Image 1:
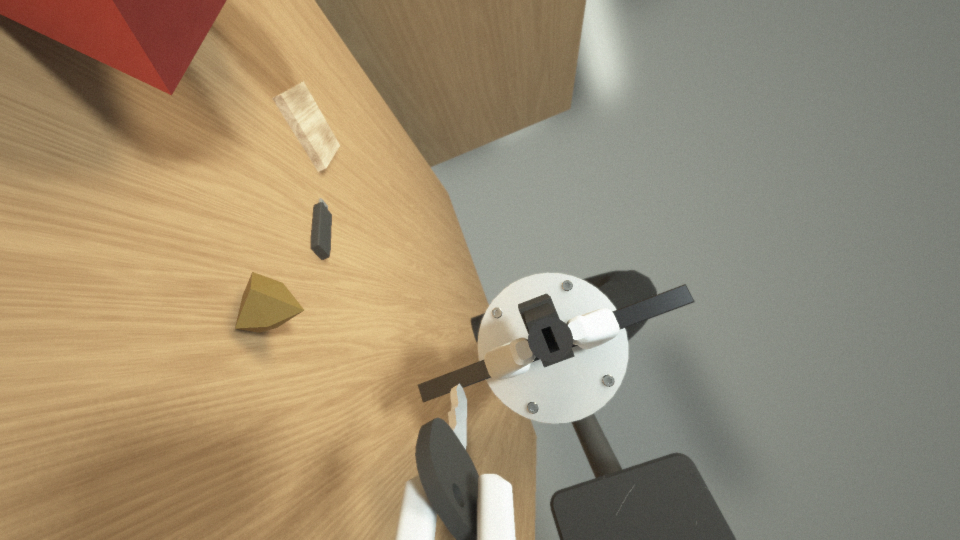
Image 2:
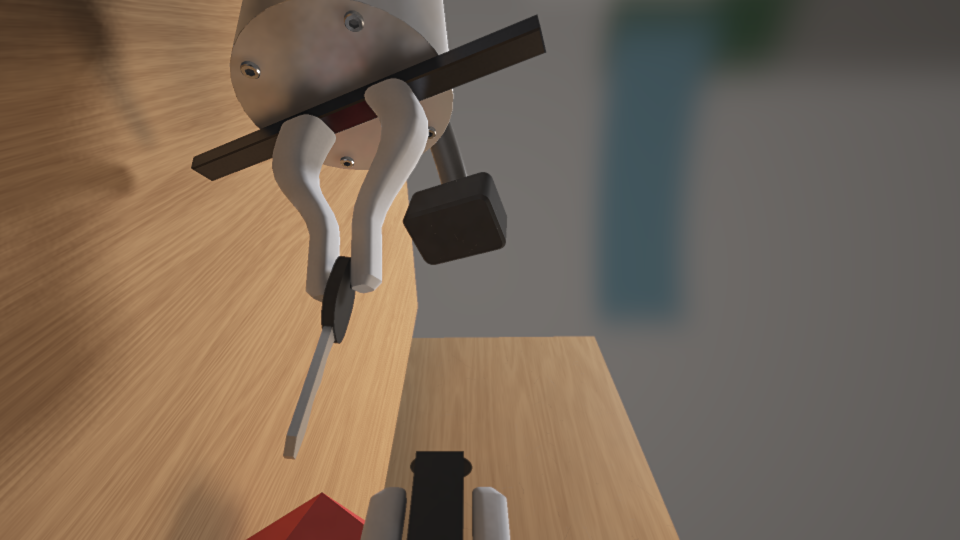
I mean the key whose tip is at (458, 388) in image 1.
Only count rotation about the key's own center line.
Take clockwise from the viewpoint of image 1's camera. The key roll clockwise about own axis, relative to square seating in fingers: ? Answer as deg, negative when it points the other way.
-30
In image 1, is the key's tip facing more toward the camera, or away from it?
away
